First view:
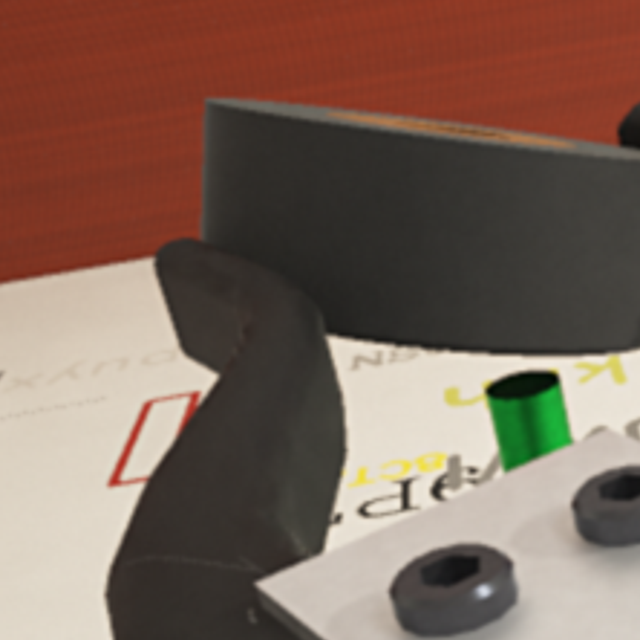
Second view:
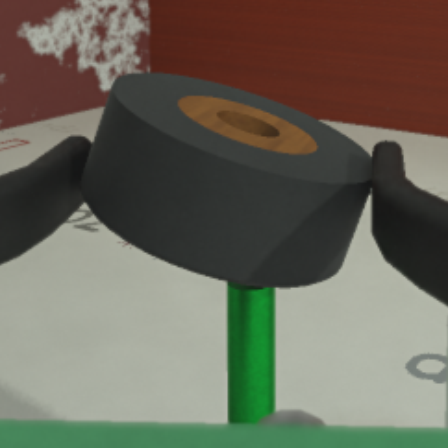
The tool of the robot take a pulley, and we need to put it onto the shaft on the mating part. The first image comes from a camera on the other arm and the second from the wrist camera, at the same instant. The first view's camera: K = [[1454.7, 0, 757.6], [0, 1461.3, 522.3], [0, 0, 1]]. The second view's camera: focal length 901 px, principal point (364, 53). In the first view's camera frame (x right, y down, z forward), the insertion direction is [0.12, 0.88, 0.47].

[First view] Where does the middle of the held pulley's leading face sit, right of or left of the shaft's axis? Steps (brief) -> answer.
Lower end at (440, 313), shaft at (522, 384)
Gap along the axis ≈ 8.8 mm
Pushed straight on, it lands at (461, 401)
Its miss has a component of 63.4 px left
Scale that way ≈ 10.73 px/mm
Offset = 63.4 / 10.73 = 5.9 mm
Answer: left
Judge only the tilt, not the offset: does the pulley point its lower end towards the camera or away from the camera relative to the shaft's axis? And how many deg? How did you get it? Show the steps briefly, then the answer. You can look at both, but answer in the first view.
If it were straight, the pulley would be seen about 72° from end-on
It's seen about 81° from end-on
Its tail end leans 81 - 72 = 9° away from the camera, so its lower end points towards the camera
Answer: 9° towards
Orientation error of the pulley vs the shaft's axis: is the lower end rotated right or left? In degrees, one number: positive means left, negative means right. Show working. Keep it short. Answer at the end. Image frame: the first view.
Lower end at (440, 313)
10 mm back along its center line: (448, 200)
If it were straight, that would be at (415, 205)
The difference has a component of 33.5 px right
At about 11.49 px/mm, that's 33.5 / 11.49 = 2.9 mm
Its tail end leans asin(2.9 / 10) = 17° that way, so its lower end points left
Answer: 17
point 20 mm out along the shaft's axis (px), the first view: (478, 175)
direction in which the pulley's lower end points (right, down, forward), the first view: [-0.13, 0.96, 0.26]
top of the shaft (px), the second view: (251, 280)
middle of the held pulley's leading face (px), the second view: (214, 221)
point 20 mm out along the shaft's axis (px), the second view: (250, 152)
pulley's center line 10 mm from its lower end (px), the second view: (235, 161)
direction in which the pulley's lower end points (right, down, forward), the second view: [-0.34, 0.93, 0.14]
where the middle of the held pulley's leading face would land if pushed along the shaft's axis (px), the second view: (214, 275)
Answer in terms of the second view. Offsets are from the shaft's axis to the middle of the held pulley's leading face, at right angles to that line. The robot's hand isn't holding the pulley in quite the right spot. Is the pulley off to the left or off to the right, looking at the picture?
It's off to the left.
